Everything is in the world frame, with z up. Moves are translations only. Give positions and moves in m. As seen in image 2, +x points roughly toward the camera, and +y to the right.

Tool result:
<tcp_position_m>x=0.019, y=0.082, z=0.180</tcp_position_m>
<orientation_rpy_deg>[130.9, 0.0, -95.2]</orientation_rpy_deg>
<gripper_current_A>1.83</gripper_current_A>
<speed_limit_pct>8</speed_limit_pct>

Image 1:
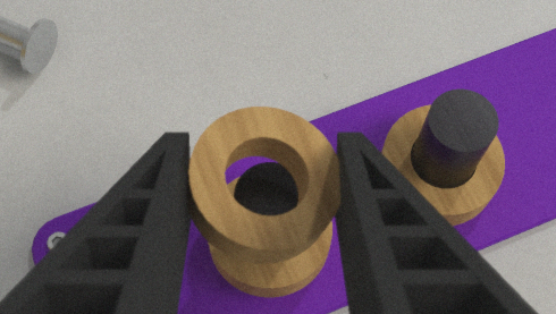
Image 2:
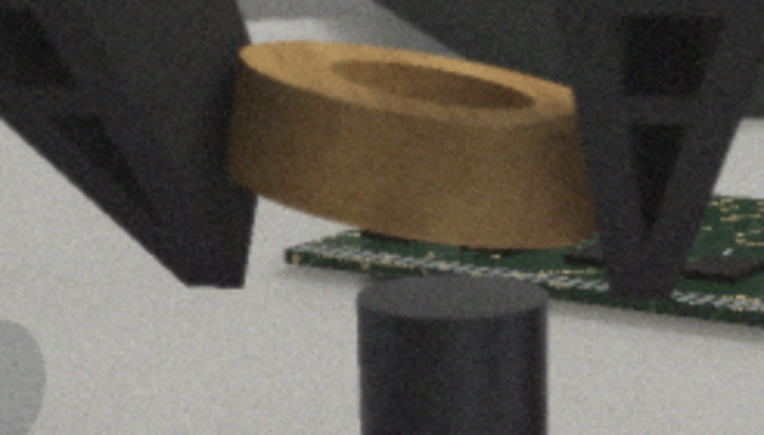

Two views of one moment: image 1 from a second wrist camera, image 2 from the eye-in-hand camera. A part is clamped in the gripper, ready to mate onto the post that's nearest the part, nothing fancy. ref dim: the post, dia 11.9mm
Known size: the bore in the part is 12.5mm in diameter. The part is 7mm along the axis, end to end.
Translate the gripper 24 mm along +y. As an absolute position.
x=0.019, y=0.106, z=0.180

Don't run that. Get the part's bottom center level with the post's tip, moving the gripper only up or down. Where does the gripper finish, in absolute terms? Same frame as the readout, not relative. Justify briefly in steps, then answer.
Now at x=0.019, y=0.082, z=0.180
Move by x=0.000, y=0.000, z=-0.007
x: 0.019 + 0.000 = 0.019
y: 0.082 + 0.000 = 0.082
z: 0.180 - 0.007 = 0.173
=> x=0.019, y=0.082, z=0.173
